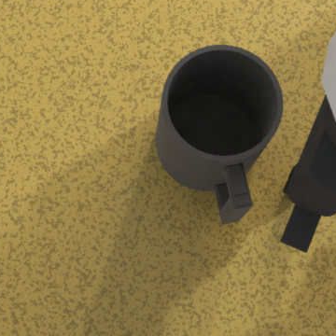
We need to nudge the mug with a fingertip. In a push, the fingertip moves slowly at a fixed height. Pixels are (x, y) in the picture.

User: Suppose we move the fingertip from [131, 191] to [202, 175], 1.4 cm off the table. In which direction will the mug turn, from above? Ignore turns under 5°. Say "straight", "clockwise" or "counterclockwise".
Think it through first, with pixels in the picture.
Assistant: In the picture, it goes mostly right.
The center of mass is at [215, 134]. Projected to the push's height, it's at [210, 144].
The push's line passes below the center of mass.
Pushing right, below the center of mass, turns it counterclockwise.
Answer: counterclockwise
